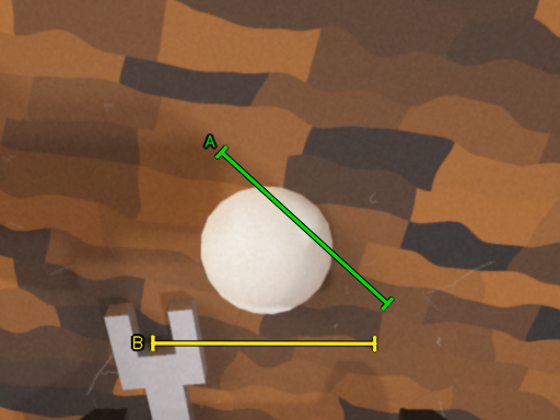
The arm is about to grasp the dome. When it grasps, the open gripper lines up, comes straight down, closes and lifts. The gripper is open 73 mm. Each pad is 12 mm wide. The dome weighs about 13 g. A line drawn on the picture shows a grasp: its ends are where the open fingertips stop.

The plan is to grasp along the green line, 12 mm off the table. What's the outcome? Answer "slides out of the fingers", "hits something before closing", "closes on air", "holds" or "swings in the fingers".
slides out of the fingers
